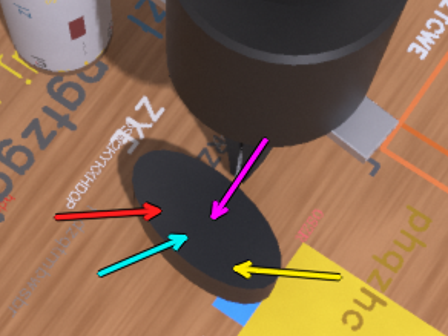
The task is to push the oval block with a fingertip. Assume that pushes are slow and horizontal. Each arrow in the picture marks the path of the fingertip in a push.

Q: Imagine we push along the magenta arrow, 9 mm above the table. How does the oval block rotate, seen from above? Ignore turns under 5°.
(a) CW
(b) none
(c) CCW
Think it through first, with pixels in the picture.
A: The push goes from (265, 140) to (213, 216).
In the picture, it goes mostly down.
The center of mass is at (205, 227). Projected to the push's height, it's at (204, 231).
The push's line passes through the center of mass.
Pushing down, through the center of mass, slides it with almost no turn.
Answer: b
